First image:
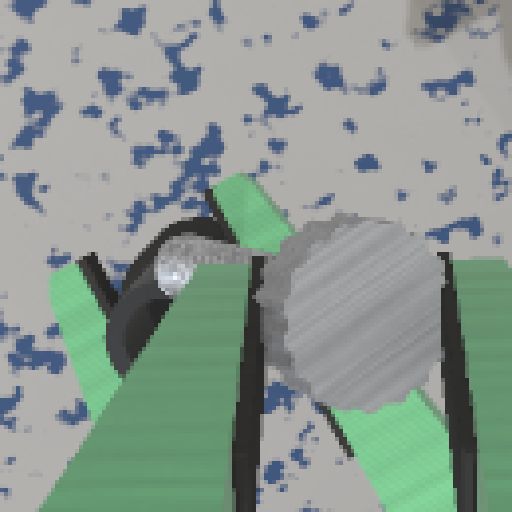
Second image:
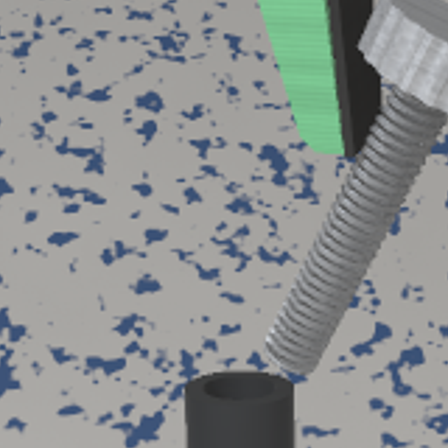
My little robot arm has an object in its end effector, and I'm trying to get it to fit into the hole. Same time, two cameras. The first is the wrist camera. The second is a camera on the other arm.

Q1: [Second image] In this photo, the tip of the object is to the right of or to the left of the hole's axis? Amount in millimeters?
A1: Right, 4.8 mm

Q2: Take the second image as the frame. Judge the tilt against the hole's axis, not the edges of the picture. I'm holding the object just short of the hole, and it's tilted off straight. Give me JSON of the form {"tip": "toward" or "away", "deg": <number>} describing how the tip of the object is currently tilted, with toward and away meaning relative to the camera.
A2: {"tip": "away", "deg": 13}

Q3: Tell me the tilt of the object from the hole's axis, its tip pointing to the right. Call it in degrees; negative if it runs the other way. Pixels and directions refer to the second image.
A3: -24

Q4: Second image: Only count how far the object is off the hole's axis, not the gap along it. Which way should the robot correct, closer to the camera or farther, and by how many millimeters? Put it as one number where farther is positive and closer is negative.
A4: -5.0 mm

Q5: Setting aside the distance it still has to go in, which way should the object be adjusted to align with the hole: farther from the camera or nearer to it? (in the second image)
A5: Nearer
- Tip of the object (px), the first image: (183, 266)
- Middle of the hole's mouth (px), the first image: (164, 338)
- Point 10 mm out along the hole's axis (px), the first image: (152, 356)
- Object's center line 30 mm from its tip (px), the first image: (336, 307)
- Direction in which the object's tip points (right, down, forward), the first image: [-0.50, -0.07, 0.86]
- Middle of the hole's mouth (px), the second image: (239, 387)
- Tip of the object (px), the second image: (288, 357)
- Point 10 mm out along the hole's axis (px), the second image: (237, 285)
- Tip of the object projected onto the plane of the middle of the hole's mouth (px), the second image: (288, 371)
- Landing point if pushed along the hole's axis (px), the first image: (185, 264)

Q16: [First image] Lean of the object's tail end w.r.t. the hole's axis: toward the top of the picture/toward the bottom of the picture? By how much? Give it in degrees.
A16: 0°
